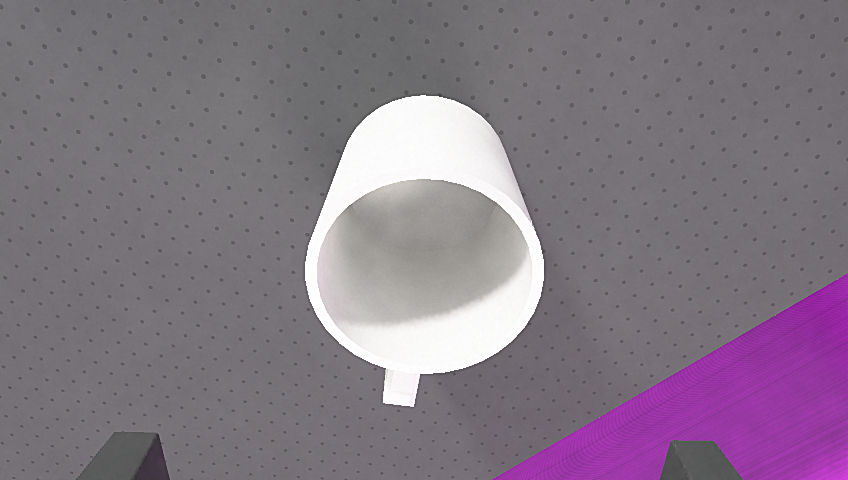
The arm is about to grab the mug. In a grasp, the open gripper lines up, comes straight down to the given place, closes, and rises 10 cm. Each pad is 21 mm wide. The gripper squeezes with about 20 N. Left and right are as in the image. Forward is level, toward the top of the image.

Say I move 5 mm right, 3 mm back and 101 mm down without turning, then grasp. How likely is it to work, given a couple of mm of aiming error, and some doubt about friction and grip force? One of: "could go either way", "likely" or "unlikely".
likely

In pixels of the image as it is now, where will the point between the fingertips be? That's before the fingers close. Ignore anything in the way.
[432, 253]
